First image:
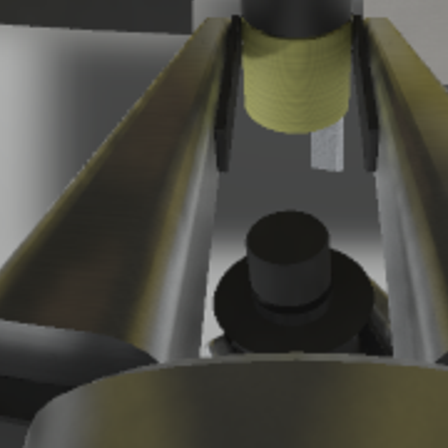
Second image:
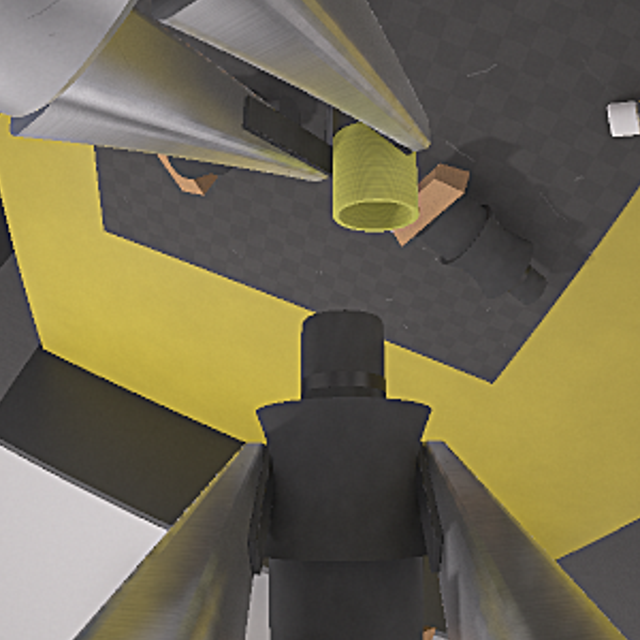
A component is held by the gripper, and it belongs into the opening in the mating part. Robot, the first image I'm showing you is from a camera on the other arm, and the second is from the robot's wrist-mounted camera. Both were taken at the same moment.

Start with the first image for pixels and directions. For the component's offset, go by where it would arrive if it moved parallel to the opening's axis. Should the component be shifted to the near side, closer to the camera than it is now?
No

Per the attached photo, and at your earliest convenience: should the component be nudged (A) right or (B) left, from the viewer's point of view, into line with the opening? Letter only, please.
A

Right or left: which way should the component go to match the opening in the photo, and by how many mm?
Right, 2 mm

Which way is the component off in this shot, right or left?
It's off to the left.

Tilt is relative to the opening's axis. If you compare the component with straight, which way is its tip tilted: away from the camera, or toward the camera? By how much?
Away from the camera, 4 degrees

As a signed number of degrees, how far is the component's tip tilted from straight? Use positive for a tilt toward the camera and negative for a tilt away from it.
-4°

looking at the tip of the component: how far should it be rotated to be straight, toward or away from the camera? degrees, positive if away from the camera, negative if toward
-4°

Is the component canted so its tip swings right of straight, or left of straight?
Left

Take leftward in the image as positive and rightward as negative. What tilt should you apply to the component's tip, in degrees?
-3°
